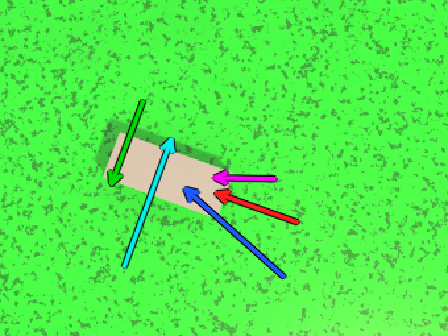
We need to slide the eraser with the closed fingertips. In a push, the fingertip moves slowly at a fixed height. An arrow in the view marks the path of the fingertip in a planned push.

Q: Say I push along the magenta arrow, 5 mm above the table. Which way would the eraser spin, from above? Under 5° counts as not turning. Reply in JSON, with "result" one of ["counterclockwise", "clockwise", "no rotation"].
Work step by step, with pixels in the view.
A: The push goes from [274, 178] to [215, 177].
In the view, it goes mostly left.
The center of mass is at [168, 176].
The push's line passes through the center of mass.
Pushing left, through the center of mass, slides it with almost no turn.
Answer: {"result": "no rotation"}
